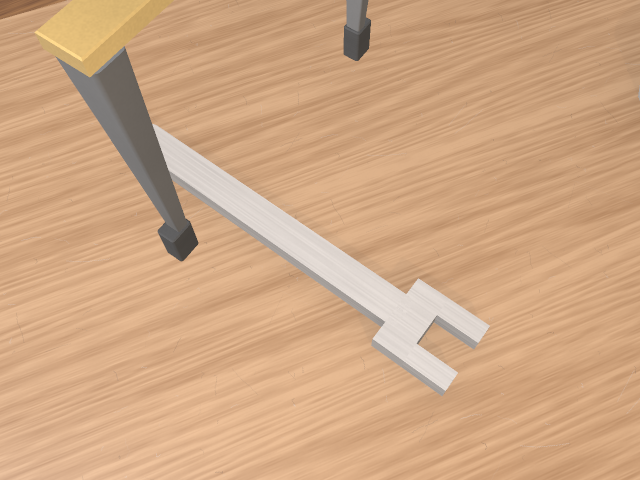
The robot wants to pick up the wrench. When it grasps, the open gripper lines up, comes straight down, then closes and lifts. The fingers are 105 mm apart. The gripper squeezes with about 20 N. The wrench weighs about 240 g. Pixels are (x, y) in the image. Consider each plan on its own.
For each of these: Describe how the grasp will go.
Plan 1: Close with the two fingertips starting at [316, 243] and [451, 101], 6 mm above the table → A finger hits the wrench on the way in.
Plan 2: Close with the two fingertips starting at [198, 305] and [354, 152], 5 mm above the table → It's held firmly, and lifts cleanly.
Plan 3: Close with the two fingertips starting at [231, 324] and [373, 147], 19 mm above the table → The fingers miss it, and close on air.
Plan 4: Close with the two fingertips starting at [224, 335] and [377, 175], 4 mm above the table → It's held firmly, and lifts cleanly.
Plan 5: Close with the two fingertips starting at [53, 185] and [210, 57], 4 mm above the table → The fingers miss it, and close on air.
